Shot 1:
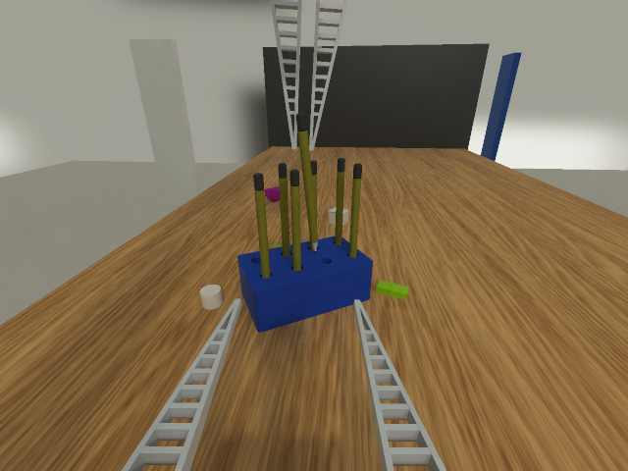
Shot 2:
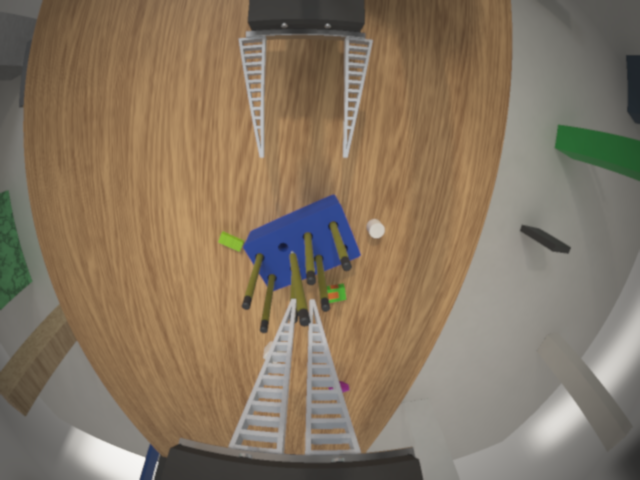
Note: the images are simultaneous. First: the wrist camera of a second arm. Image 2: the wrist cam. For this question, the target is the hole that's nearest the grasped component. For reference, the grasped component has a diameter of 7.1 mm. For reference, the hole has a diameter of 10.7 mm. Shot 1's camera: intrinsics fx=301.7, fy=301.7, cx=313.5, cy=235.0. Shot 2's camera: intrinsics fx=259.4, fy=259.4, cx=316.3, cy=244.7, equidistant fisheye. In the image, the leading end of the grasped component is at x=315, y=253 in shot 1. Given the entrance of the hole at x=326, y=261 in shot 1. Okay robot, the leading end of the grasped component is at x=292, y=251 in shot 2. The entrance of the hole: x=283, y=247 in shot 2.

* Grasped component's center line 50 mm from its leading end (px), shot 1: x=310, y=202
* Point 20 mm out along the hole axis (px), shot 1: x=326, y=241
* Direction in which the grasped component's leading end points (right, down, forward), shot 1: [0.09, 0.88, 0.47]
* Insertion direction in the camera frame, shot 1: [0.00, 0.91, 0.41]
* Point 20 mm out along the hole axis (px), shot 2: x=282, y=256
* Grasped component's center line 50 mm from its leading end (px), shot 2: x=295, y=273
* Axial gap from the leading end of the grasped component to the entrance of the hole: 6.8 mm
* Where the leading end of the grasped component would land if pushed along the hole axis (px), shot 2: x=292, y=248
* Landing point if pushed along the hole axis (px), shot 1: x=315, y=260

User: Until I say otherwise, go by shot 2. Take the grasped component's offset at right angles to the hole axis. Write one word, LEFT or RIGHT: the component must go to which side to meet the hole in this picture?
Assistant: LEFT

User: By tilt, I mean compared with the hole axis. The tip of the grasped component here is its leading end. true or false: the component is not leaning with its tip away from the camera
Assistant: false

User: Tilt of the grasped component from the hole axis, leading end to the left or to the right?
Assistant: Left

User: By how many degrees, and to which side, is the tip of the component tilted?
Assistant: 5° to the left

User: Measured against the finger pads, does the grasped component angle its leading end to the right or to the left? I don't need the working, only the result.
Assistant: Left
